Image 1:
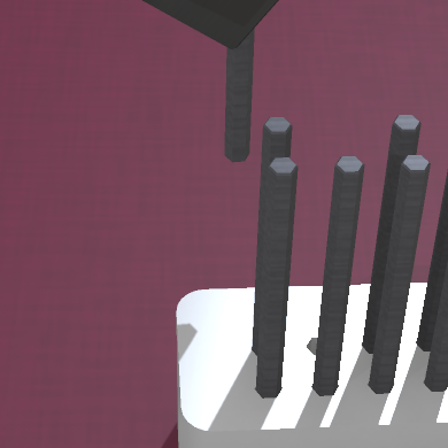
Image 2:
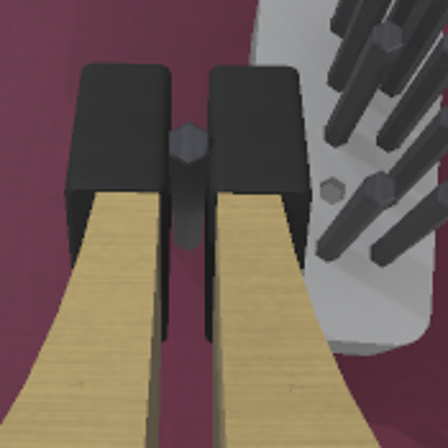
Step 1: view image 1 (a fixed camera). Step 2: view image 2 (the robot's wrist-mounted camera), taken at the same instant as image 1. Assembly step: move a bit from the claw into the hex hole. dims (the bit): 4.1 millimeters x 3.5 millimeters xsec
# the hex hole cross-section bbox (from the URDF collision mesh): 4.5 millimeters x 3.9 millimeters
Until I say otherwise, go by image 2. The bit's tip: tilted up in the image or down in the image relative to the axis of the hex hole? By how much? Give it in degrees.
0.0 degrees
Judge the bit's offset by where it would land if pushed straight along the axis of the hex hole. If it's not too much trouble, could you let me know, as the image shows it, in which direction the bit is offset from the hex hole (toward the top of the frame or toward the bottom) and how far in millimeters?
Toward the bottom of the frame, 11 mm
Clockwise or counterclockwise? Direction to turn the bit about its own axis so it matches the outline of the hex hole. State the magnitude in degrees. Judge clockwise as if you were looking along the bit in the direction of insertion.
Clockwise, 4.5 degrees
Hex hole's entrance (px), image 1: (319, 346)
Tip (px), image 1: (236, 155)
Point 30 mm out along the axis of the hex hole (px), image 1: (333, 212)
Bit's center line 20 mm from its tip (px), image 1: (240, 54)
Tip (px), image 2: (187, 236)
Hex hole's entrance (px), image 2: (332, 190)
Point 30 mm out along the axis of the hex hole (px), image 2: (362, 145)
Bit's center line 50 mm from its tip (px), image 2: (188, 148)
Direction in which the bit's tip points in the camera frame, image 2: [-0.03, 0.21, 0.98]
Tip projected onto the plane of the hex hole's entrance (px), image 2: (187, 260)
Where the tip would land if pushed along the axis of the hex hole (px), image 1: (233, 255)
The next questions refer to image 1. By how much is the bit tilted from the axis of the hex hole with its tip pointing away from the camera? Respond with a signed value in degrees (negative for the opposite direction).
0.0
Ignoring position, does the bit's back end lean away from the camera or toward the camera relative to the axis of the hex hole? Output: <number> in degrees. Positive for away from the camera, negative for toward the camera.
0.0
